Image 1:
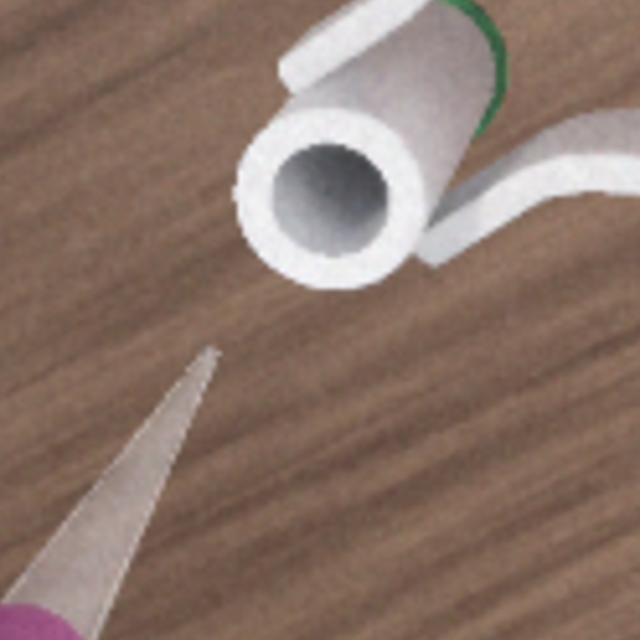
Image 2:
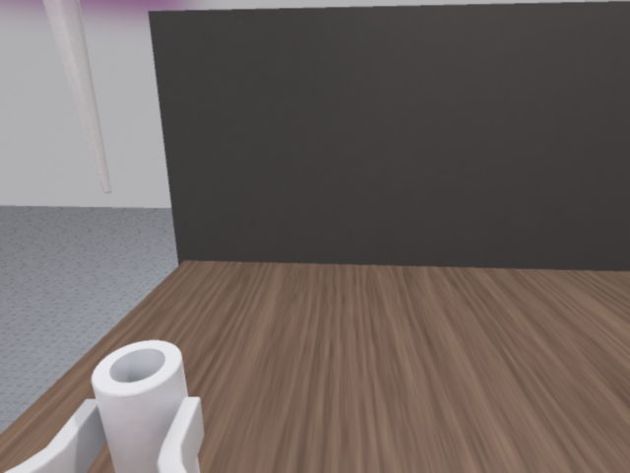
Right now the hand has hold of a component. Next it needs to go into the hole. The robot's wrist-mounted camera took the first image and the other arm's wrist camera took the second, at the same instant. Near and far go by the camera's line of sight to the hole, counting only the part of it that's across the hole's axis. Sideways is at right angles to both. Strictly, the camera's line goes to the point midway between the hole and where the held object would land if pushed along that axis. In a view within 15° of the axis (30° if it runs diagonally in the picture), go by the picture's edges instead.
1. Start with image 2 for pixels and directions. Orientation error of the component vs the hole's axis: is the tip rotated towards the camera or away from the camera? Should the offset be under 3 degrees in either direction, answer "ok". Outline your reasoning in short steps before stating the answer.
Tip at (107, 192)
30 mm back along its center line: (69, 36)
If it were straight, that would be at (76, 37)
The difference has a component of 0.8 px towards the camera
At about 0.69 px/mm, that's 0.8 / 0.69 = 1.2 mm
Its tail end leans asin(1.2 / 30) = 2° that way, so its tip points away from the camera
Answer: ok
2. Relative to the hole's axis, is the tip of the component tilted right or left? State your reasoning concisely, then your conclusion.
Tip at (107, 192)
30 mm back along its center line: (69, 36)
If it were straight, that would be at (76, 37)
The difference has a component of 6.5 px left
At about 6.21 px/mm, that's 6.5 / 6.21 = 1.0 mm
Its tail end leans asin(1.0 / 30) = 2° that way, so its tip points right
Answer: right
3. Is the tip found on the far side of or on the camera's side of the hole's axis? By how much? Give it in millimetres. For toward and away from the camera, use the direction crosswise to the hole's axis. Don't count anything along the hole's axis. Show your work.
Image 2: tip at (107, 192), hole at (138, 364)
Image 1: tip at (210, 354), hole at (330, 200)
Let g be the gap along the axis, d the offset away from image 2's camera, and s the offset to the right in image 2
s ≈ 1.0 mm
In image 2 it looks 36.7 mm out along the axis: 0.82 g + 0.57 d = 36.7
In image 1 it looks 16.9 mm out along the axis: 0.4 g + 0.91 d + 0.12 s = 16.9
Solving: g = 46.0 mm, d = -1.8 mm
Answer: camera's side, 1.8 mm
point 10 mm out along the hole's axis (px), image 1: (309, 232)
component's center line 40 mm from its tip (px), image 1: (72, 582)
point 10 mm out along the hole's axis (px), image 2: (131, 332)
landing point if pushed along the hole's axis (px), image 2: (143, 367)
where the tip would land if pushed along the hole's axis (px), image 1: (329, 182)
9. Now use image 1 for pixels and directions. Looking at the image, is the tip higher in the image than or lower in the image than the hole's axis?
higher
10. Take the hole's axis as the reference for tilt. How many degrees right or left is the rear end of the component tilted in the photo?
3° right.
